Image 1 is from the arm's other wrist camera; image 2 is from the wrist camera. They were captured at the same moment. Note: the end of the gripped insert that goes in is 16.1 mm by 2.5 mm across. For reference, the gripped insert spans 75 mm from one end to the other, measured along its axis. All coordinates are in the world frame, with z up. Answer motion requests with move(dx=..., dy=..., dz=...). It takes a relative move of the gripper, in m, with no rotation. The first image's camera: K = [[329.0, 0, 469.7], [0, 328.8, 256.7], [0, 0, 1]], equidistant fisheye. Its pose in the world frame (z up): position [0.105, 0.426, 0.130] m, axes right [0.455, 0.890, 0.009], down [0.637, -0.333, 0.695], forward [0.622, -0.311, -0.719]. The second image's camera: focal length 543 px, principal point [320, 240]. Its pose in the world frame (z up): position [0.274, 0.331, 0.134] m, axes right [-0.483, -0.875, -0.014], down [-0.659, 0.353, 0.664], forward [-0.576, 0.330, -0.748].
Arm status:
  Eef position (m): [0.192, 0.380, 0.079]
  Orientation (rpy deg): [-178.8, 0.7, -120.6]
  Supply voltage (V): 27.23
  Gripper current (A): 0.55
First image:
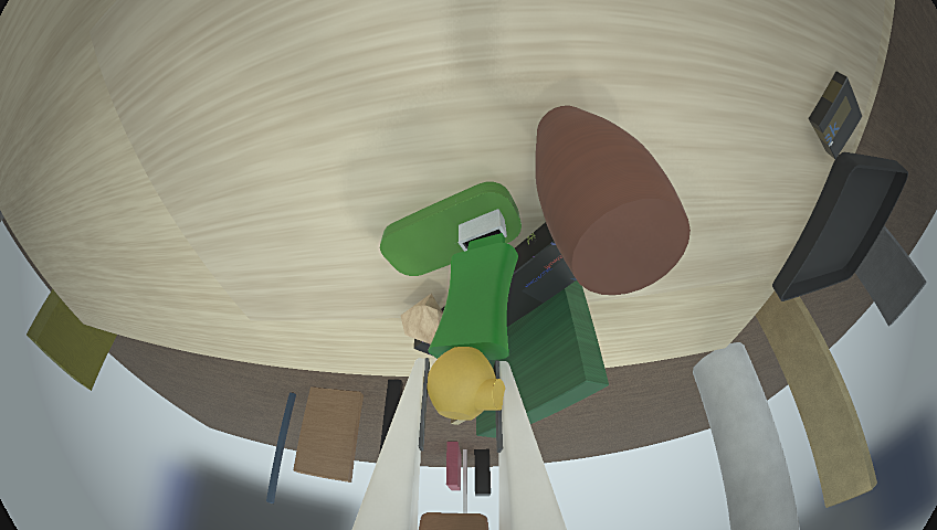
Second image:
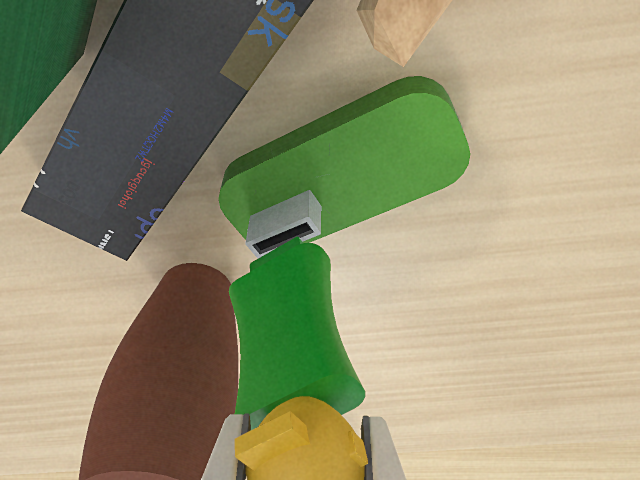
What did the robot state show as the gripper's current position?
[0.192, 0.380, 0.079]
